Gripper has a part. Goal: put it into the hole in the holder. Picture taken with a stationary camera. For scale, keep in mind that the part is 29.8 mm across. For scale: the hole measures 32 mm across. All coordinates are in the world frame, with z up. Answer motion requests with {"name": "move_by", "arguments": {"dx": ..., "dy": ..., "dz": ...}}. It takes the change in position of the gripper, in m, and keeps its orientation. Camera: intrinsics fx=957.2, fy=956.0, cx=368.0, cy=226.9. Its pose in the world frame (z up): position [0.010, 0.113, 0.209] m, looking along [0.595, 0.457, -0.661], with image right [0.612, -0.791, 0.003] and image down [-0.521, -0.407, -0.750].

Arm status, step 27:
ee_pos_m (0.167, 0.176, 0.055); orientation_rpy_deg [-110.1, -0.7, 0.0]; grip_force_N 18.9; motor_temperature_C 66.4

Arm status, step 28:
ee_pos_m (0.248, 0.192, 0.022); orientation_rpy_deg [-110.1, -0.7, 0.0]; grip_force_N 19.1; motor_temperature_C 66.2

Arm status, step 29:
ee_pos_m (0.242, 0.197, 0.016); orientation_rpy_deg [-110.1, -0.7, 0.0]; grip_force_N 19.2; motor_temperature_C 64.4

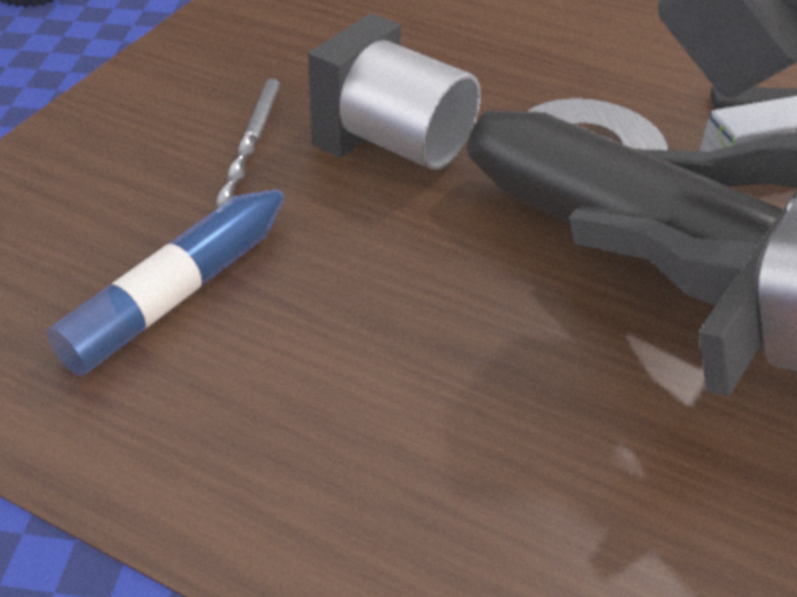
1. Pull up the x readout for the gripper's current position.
0.242

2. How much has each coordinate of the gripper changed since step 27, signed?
(0.075, 0.021, -0.039)
